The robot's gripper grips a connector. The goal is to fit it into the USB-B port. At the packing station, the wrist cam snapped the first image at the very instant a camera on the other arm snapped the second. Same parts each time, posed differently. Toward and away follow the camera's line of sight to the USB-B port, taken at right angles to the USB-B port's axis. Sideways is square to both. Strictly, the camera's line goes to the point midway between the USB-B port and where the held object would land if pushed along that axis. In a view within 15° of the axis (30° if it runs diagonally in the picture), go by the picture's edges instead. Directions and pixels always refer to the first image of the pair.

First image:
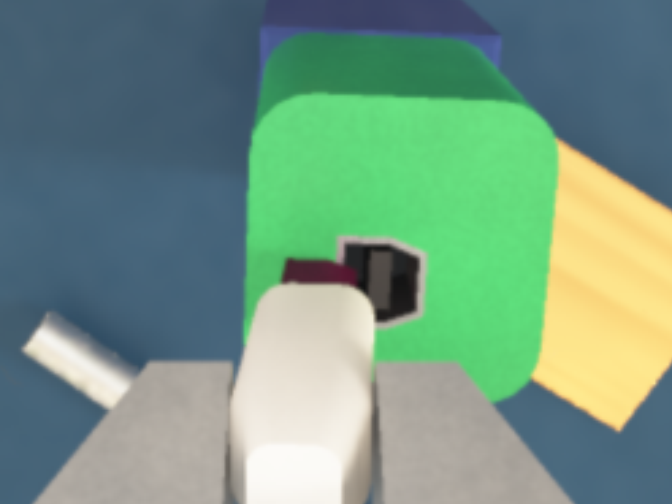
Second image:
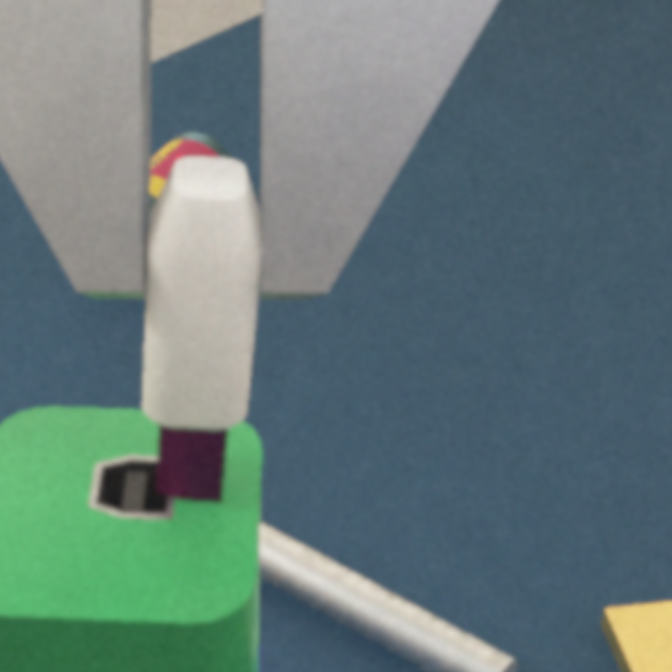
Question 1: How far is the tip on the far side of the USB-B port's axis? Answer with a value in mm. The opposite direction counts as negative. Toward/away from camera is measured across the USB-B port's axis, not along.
0.3
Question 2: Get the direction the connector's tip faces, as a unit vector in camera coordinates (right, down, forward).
[0.07, -0.24, 0.97]

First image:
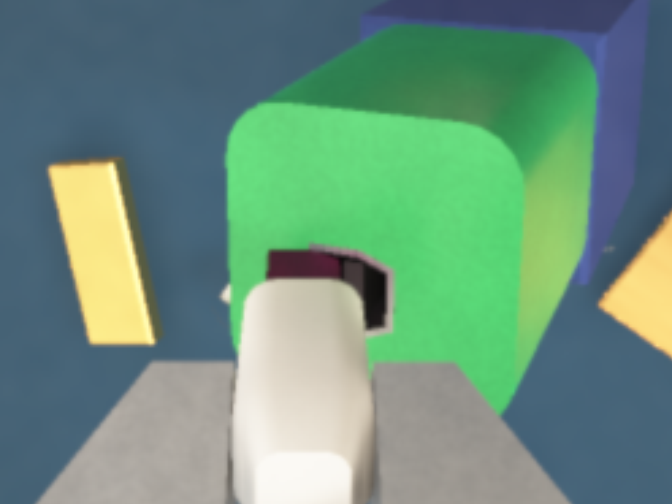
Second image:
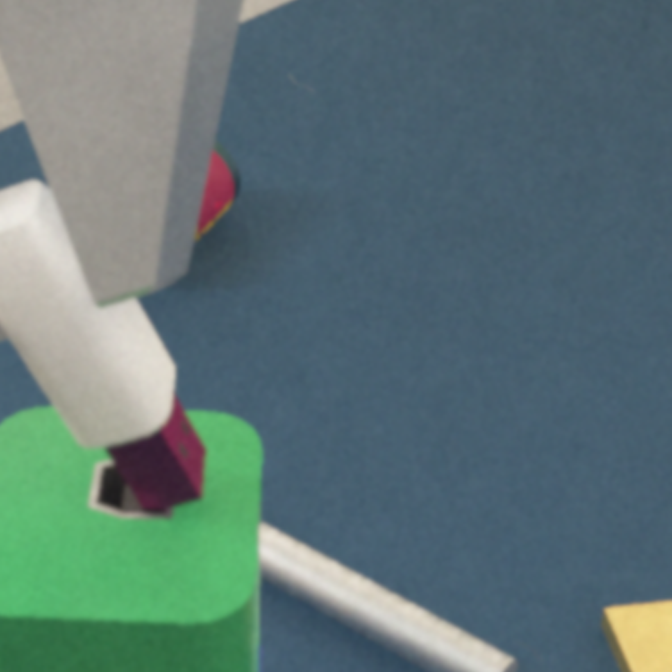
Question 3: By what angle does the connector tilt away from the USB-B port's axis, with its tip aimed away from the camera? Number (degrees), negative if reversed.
16
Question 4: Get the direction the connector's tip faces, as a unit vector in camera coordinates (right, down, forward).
[0.00, -0.28, 0.96]

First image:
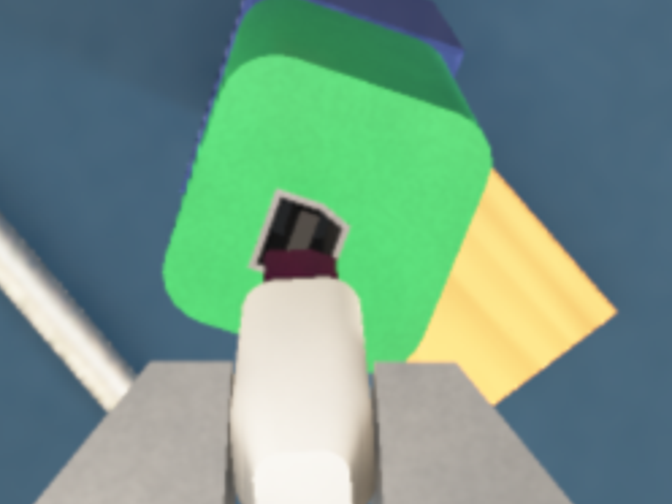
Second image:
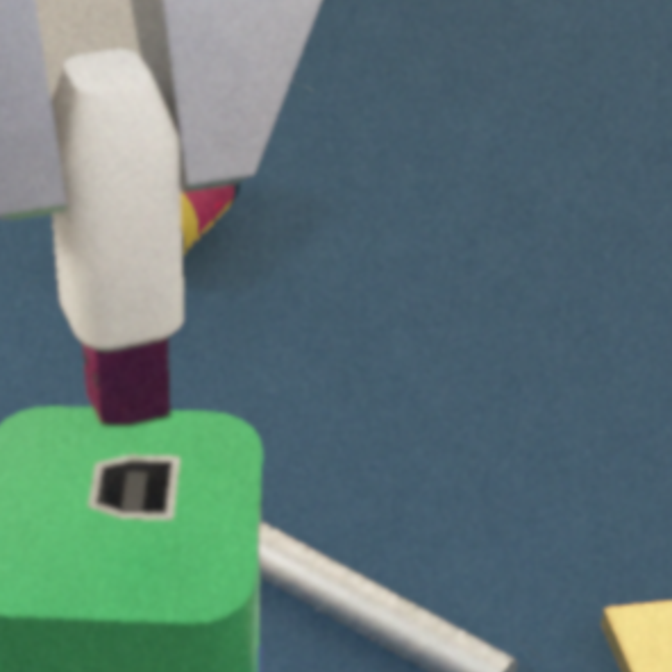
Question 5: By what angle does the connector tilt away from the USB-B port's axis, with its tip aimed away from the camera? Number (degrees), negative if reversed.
0
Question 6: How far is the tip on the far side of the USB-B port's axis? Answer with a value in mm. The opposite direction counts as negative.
0.2
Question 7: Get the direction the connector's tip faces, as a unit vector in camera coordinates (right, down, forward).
[0.00, -0.28, 0.96]
